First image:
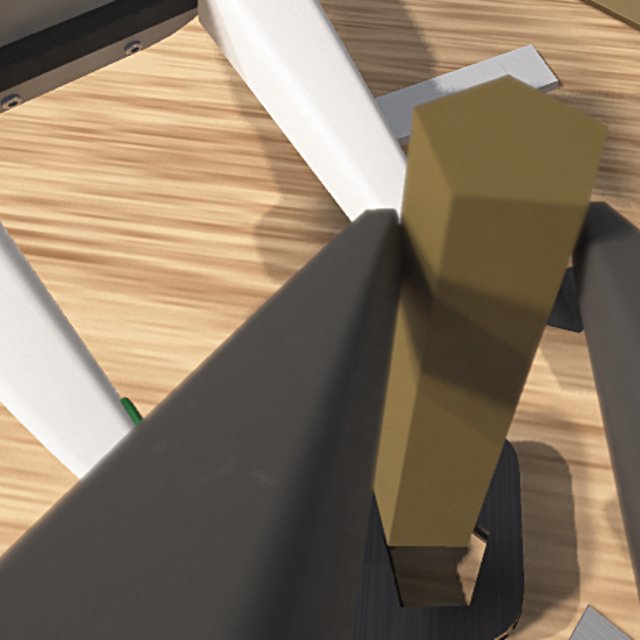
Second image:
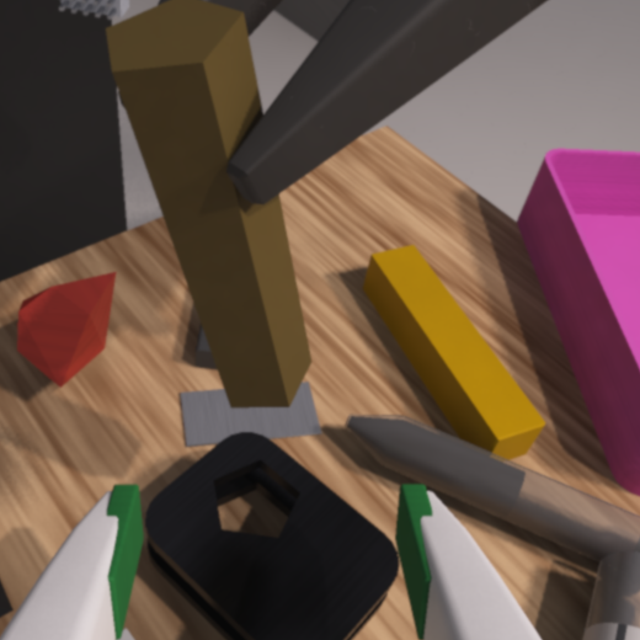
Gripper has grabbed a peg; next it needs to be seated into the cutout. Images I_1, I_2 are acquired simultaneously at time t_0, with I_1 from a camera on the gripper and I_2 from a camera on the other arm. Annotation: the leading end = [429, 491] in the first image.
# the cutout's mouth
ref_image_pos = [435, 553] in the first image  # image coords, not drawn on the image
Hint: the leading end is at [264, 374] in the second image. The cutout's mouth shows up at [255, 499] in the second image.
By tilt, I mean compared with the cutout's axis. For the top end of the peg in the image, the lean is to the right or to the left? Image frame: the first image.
right
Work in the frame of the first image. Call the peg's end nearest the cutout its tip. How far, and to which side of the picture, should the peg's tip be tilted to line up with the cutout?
10° to the right
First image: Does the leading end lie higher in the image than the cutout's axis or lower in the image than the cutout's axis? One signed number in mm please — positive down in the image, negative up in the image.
0.0
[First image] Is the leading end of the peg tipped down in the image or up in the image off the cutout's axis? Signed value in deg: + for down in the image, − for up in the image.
10
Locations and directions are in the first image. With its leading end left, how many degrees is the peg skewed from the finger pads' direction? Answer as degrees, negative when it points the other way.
10
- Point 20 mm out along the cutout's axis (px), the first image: [430, 536]
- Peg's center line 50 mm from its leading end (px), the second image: [225, 233]
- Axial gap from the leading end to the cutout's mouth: 62.8 mm
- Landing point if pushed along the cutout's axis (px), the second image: [248, 493]
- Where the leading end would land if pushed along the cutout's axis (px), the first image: [446, 553]
